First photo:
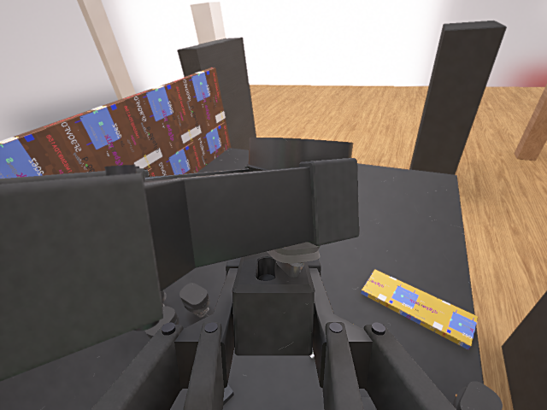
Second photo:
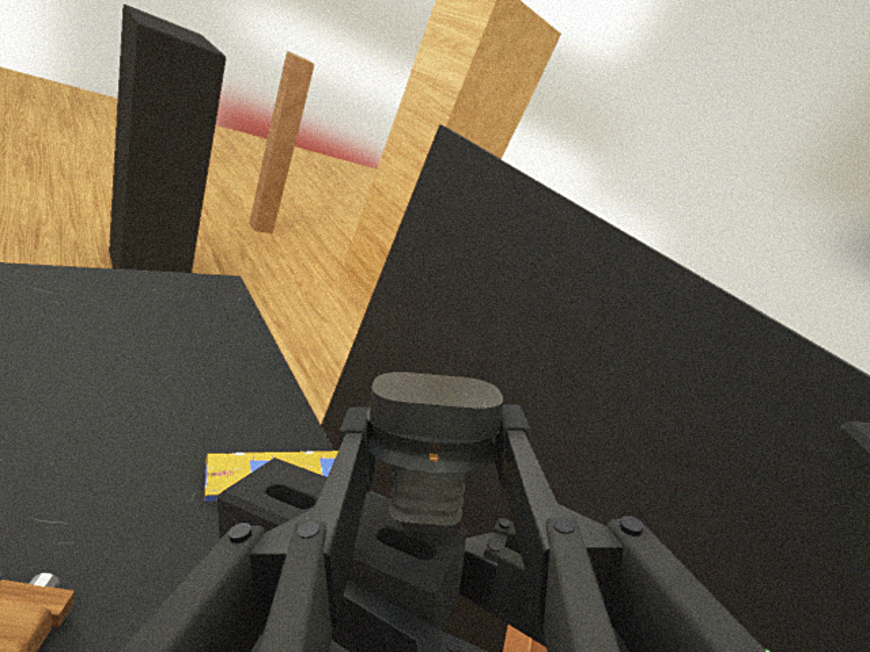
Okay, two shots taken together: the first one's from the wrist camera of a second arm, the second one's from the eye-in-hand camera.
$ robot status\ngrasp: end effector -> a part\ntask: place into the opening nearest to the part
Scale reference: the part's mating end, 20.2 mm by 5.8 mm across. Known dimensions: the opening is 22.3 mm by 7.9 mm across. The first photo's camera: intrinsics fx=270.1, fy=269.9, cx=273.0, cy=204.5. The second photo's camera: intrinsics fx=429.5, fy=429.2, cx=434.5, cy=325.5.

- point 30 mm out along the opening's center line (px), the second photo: (412, 467)
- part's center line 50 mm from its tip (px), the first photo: (296, 150)
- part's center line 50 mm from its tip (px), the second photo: (436, 399)
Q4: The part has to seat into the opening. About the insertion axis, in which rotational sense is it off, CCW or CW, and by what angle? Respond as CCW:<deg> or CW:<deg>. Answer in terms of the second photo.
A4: CCW:24.2
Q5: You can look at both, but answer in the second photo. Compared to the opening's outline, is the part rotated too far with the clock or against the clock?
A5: against
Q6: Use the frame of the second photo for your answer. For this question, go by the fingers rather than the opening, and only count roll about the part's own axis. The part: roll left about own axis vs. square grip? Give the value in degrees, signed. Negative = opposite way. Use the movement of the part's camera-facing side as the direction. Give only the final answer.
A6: -0.5
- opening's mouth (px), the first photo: (266, 267)
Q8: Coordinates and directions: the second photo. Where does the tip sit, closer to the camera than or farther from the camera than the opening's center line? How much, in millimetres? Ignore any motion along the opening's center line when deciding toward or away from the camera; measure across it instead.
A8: farther, 7.5 mm
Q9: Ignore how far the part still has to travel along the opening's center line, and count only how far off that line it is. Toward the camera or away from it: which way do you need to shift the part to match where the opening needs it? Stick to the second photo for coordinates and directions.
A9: Toward
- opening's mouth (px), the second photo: (406, 542)
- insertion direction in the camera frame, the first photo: [0.00, 0.97, 0.23]
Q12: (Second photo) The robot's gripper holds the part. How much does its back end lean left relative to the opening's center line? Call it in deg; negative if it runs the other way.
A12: -0.6
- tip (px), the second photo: (423, 528)
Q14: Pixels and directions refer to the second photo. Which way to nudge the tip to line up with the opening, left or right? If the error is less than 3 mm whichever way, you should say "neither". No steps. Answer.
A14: left
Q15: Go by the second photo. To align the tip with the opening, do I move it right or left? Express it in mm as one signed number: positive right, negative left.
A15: -5.7
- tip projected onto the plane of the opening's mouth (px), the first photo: (287, 270)
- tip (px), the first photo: (287, 269)
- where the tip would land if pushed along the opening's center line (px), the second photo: (423, 528)
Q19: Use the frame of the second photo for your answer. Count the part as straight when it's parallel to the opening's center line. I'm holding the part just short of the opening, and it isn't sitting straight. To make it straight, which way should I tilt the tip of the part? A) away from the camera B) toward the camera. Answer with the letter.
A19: A
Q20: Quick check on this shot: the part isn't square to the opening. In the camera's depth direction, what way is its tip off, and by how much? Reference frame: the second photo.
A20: Toward the camera, 3.4°
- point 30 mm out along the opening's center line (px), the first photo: (265, 200)
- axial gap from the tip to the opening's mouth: 0.3 mm
